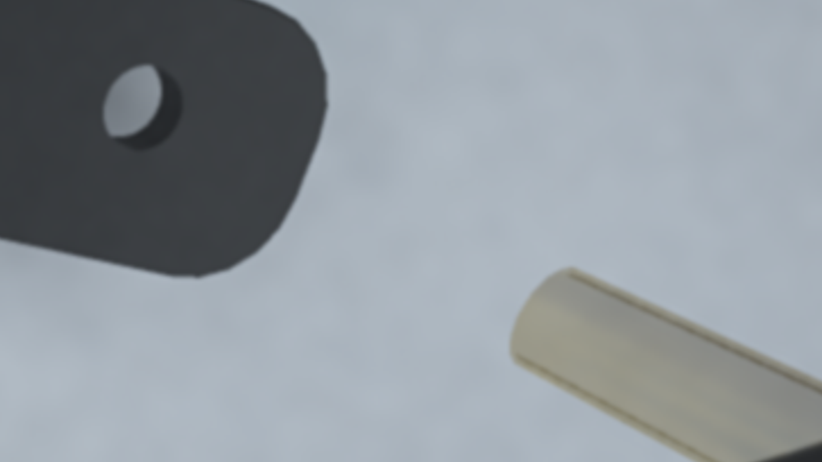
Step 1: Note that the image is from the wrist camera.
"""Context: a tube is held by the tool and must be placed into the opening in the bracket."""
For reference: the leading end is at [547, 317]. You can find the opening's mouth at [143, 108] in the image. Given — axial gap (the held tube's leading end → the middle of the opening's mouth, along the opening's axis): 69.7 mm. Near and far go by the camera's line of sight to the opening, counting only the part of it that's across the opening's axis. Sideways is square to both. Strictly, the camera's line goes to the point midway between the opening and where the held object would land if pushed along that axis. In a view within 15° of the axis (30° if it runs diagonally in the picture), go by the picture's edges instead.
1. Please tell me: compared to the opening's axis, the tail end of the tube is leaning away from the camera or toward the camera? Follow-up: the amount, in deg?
17 degrees away
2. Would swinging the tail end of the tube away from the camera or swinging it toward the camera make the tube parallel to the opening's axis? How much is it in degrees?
17 degrees toward
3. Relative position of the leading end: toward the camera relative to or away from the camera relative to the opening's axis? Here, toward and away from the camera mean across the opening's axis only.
Away
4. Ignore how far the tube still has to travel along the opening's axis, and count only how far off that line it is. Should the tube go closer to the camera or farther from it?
Closer
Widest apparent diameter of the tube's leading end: 113 px
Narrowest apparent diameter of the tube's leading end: 53 px
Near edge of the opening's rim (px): [110, 89]
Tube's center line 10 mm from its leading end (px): [680, 384]
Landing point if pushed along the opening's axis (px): [158, 94]
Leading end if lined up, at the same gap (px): [520, 341]
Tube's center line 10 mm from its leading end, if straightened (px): [653, 378]
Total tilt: 17 degrees
